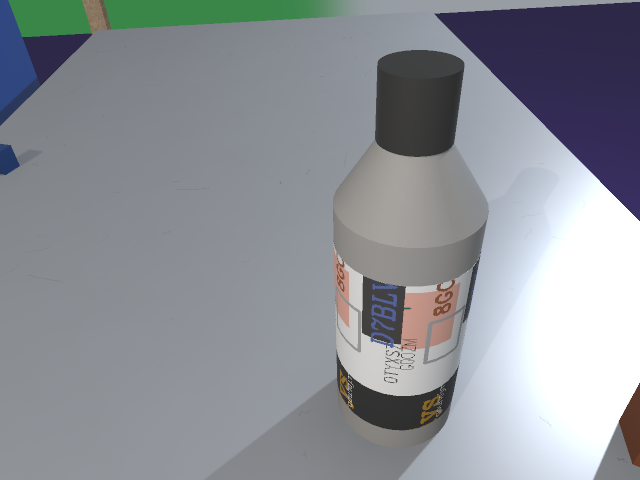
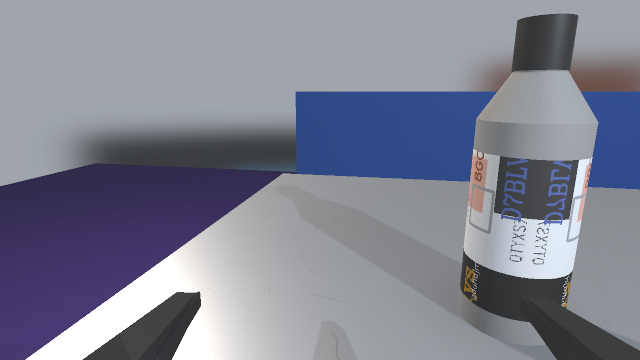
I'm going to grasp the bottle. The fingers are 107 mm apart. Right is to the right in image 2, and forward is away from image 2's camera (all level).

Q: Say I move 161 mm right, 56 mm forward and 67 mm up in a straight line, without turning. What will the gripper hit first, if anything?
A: Nothing
